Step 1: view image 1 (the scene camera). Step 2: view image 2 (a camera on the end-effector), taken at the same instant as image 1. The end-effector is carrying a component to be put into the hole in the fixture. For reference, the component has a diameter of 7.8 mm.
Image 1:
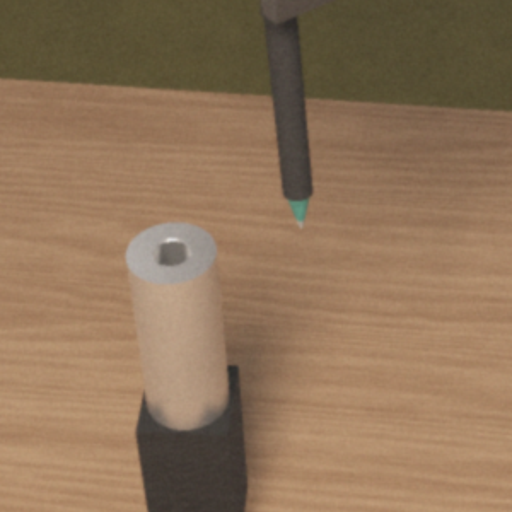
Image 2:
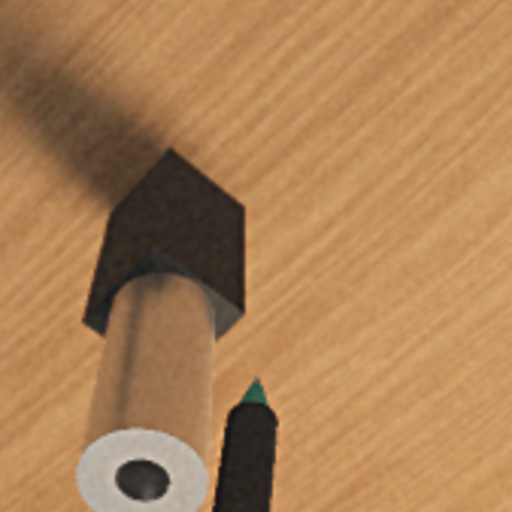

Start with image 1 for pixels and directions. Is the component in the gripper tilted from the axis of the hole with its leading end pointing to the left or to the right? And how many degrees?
3 deg right

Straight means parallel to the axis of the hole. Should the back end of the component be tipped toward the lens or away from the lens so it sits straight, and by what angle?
Toward the lens, 3°

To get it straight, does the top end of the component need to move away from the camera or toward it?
Toward
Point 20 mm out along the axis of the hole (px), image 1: (164, 194)
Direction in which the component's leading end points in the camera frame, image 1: [0.05, 0.81, 0.59]
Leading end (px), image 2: (257, 378)
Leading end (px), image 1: (301, 227)
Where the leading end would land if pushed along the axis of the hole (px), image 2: (256, 353)
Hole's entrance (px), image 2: (142, 481)
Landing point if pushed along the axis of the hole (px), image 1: (302, 248)
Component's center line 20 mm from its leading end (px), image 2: (248, 456)
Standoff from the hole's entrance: 7.4 mm
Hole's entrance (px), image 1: (171, 252)
